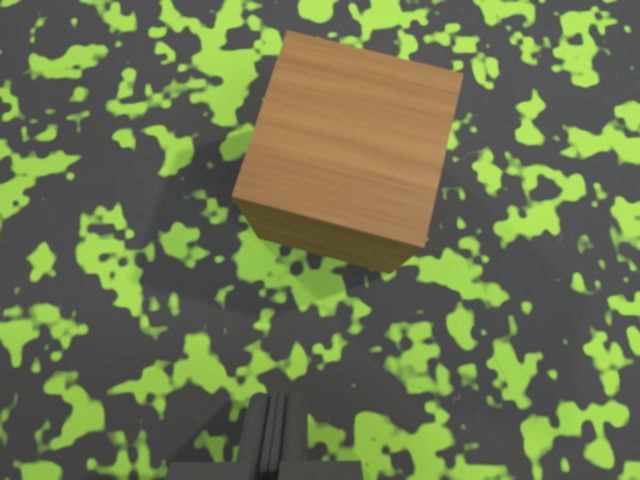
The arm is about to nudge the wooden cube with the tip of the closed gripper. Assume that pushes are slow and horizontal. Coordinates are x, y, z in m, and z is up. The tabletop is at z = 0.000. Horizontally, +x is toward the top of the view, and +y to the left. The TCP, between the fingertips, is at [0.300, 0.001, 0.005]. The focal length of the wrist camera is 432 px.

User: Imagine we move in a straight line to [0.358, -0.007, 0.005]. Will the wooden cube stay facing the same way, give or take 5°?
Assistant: No
